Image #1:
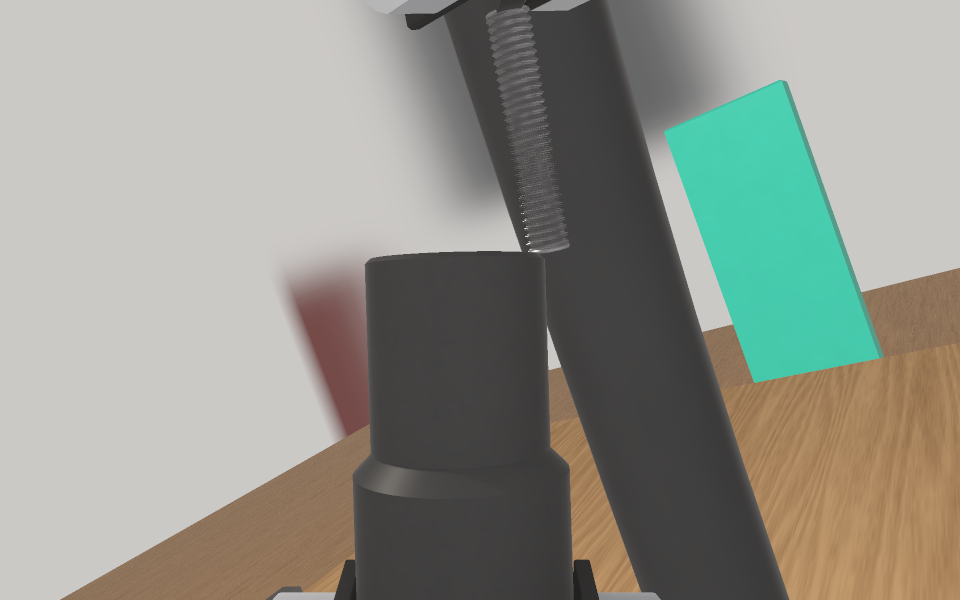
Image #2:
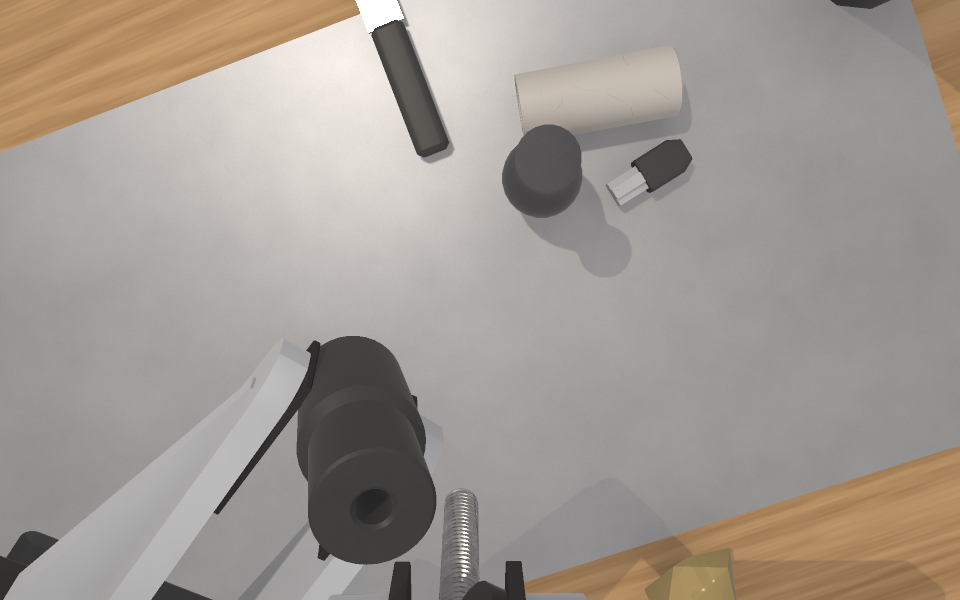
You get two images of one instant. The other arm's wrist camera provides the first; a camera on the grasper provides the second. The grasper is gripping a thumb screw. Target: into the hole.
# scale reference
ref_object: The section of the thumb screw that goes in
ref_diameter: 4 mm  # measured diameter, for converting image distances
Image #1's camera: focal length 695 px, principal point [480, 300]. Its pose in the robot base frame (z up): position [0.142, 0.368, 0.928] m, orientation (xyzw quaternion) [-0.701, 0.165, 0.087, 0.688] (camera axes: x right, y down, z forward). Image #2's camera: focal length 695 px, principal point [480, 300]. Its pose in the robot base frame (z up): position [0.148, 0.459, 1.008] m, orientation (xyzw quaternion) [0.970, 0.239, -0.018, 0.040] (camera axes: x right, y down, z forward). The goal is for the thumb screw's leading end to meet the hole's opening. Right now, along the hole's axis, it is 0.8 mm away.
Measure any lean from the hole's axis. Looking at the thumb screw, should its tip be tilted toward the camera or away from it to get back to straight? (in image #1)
toward

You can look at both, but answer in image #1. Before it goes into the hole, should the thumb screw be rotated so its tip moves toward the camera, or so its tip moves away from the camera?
It should be rotated so its tip moves toward the camera.

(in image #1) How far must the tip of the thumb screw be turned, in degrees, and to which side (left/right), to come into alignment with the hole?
9 degrees, left

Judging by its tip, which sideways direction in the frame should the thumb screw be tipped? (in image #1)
Left

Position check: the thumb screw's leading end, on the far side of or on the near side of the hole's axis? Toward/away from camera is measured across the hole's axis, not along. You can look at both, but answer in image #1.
Far side

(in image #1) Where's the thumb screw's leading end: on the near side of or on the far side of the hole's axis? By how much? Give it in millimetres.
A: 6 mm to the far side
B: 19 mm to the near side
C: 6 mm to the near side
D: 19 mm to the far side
A
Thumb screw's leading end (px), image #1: [549, 250]
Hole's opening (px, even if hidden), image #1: [455, 257]
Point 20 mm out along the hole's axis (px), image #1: [447, 17]
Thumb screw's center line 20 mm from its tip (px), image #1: [509, 24]
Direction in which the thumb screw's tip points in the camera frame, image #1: [0.19, 0.97, 0.16]
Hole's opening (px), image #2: [373, 508]
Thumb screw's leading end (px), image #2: [461, 502]
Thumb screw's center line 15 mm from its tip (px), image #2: [459, 585]
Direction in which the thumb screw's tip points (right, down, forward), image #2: [-0.01, -0.26, 0.97]
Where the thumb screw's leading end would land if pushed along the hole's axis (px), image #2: [460, 499]
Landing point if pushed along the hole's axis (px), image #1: [549, 258]

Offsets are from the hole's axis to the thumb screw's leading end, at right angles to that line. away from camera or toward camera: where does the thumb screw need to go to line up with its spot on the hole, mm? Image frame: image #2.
toward camera, 3 mm

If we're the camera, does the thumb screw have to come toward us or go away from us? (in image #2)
toward us
